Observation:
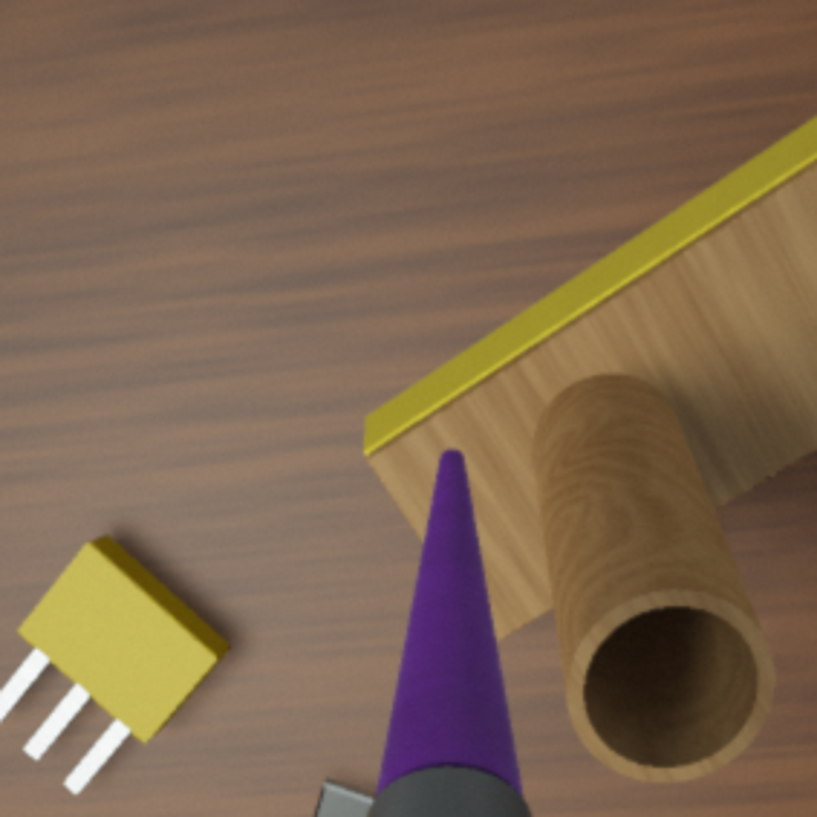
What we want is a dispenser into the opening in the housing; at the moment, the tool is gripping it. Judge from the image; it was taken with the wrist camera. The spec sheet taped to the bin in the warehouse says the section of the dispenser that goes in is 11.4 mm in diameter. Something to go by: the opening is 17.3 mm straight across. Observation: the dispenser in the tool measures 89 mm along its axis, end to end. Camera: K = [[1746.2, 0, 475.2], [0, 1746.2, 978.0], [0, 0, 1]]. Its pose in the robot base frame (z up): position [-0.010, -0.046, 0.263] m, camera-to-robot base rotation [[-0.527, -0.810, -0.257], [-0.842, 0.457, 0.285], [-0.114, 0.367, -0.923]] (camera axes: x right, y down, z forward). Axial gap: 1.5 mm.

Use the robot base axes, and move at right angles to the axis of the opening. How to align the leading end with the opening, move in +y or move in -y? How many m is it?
0.0055 m -y
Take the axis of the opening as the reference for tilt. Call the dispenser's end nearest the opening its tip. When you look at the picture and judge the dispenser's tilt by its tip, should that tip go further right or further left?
The tip should go further left.
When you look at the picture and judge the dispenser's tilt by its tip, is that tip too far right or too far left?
The tip is too far right.
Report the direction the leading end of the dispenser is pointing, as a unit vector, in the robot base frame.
[0.46, -0.17, -0.87]
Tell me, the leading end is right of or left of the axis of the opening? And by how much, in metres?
0.0168 m left
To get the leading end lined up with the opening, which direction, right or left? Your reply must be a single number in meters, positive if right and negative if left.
0.0168
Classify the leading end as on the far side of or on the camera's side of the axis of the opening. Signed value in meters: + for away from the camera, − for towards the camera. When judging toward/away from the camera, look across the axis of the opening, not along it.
-0.0269
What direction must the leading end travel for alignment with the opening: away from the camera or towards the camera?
Away
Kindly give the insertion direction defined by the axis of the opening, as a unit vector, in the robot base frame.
[0.24, 0.00, -0.97]
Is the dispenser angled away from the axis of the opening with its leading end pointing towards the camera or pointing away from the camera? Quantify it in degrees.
16° towards
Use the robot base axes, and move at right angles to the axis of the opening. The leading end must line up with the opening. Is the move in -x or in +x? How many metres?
0.0303 m -x
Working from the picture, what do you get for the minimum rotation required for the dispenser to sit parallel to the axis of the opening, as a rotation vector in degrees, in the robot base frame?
[9, 14, 2]
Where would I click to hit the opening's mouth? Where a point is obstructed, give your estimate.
x=670, y=689
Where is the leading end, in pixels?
x=452, y=459
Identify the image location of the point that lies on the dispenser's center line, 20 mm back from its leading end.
x=451, y=598
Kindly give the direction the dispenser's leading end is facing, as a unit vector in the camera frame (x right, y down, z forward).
[0.00, -0.77, 0.64]
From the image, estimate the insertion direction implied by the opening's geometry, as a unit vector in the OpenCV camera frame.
[-0.02, -0.55, 0.83]
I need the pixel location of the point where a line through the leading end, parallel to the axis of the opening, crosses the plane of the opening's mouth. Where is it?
x=452, y=454
